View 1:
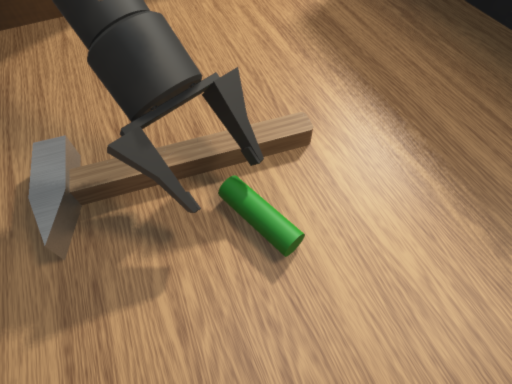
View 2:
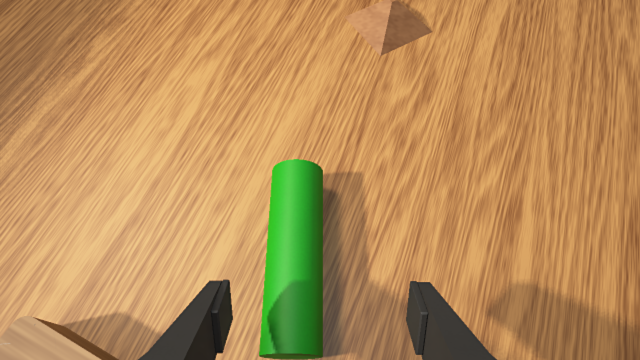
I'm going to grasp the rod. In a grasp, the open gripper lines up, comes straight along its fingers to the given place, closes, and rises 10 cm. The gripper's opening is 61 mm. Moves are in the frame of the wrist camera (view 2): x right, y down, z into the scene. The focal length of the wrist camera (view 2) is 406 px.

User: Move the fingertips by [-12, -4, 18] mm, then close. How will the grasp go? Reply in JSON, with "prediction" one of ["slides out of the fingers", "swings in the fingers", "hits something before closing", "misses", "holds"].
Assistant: {"prediction": "slides out of the fingers"}
